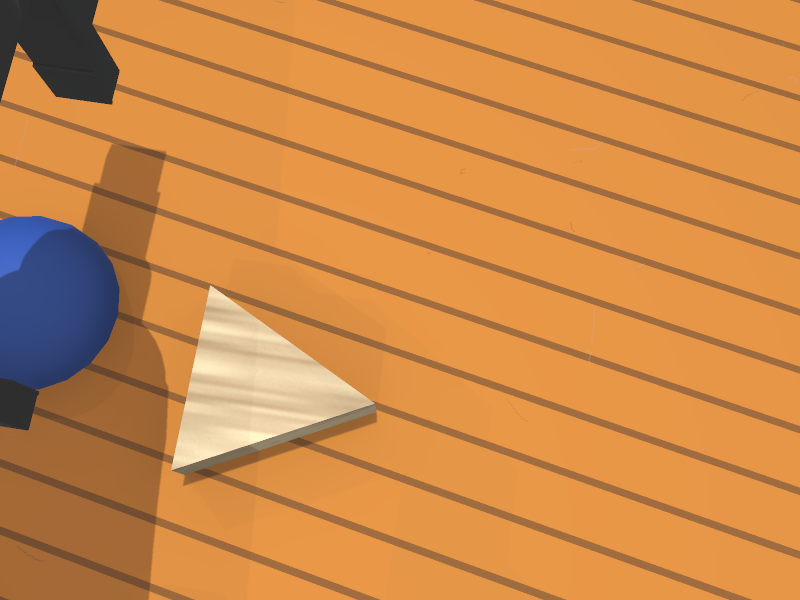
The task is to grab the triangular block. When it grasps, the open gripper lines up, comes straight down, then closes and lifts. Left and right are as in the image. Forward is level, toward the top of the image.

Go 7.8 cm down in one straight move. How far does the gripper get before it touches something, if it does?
About 6.0 cm
